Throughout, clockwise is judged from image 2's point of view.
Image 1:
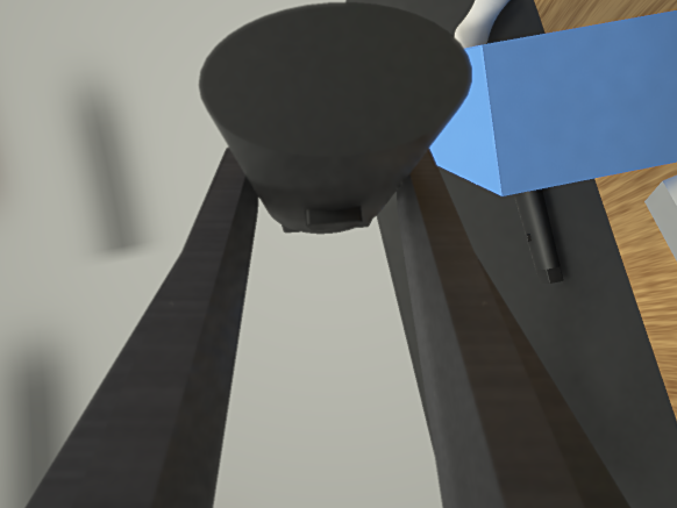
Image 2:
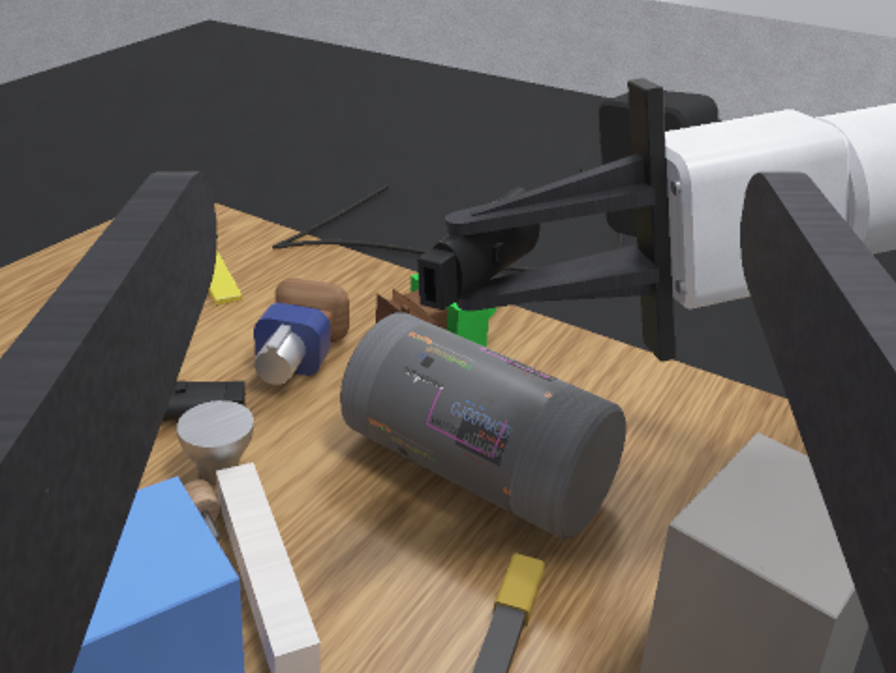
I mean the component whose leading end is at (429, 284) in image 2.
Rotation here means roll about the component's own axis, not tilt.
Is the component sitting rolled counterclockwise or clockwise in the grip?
Clockwise

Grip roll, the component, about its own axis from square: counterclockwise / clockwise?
Clockwise
